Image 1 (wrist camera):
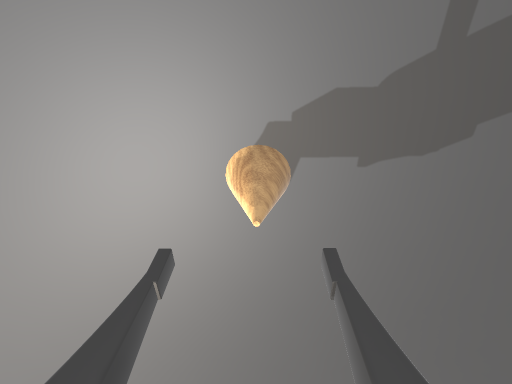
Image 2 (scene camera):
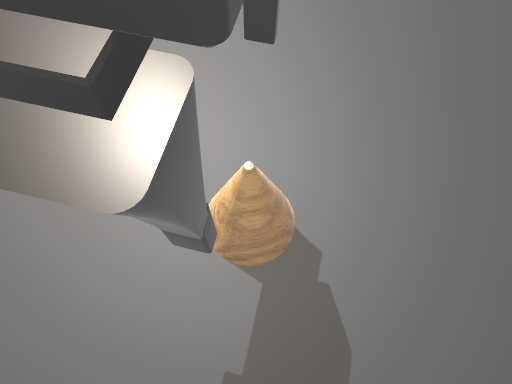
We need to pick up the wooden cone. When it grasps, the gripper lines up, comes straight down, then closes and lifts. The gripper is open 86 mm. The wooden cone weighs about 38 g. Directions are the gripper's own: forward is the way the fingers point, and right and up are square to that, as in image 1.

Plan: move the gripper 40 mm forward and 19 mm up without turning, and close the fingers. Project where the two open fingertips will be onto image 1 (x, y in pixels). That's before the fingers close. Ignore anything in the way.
(186, 195) and (313, 194)

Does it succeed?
No.
